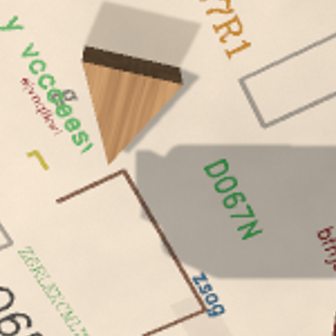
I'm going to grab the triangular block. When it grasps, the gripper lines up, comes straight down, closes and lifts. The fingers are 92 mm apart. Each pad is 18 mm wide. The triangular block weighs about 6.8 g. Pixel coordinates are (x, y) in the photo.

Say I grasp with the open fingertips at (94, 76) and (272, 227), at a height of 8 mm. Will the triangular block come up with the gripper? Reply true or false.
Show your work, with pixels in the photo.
Way in: a finger hits the triangular block at (89, 90).
Answer: false
